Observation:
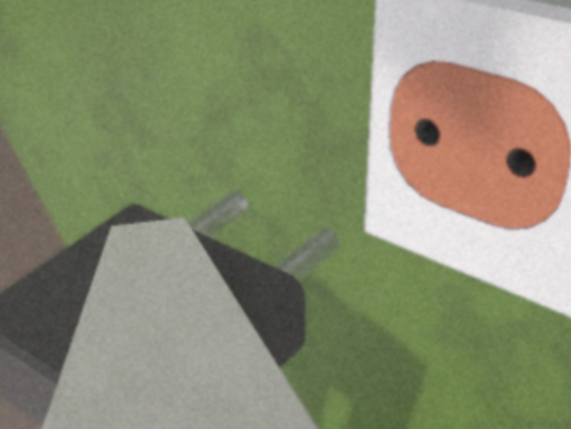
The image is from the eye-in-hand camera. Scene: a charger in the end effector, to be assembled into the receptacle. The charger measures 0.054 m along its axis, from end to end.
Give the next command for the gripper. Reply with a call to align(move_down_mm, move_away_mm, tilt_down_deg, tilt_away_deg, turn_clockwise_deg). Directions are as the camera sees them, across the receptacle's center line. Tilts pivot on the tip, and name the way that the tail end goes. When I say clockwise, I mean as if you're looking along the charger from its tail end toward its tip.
align(9.0, -6.8, -3, 1, -2)
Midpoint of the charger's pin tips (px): (283, 218)
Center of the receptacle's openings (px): (472, 147)
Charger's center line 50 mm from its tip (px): (67, 386)
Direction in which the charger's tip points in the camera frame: [0.69, -0.55, 0.46]
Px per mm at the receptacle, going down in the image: 5.5
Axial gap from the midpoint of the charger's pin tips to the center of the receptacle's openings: 39.0 mm
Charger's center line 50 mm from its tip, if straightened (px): (56, 375)
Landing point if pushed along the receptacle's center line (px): (419, 124)
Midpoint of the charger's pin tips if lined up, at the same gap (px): (337, 247)
